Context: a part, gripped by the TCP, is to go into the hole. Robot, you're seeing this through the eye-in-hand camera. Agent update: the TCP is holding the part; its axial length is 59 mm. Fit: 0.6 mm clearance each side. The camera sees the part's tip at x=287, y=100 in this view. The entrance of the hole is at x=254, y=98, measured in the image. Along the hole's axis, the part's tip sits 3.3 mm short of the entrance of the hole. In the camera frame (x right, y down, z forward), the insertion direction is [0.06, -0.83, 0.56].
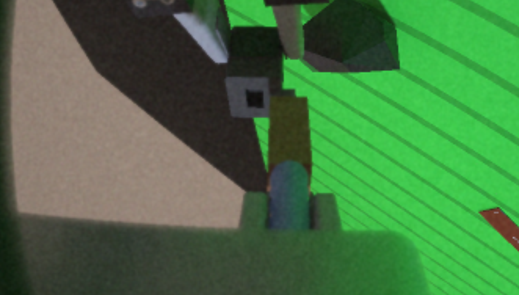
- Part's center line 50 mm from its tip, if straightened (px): x=282, y=247

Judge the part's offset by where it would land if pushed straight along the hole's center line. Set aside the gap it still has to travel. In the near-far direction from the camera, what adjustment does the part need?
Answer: Move it farther from the camera.

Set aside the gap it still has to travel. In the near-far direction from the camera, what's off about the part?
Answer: It's too near the camera.
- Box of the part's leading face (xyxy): [280, 88, 295, 111]

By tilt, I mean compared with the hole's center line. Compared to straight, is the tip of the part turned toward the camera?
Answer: No

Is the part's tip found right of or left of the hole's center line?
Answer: Right
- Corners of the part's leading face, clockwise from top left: x=281, y=88, x=295, y=88, x=294, y=111, x=280, y=111
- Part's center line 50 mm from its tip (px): x=289, y=218
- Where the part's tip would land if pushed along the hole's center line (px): x=288, y=92
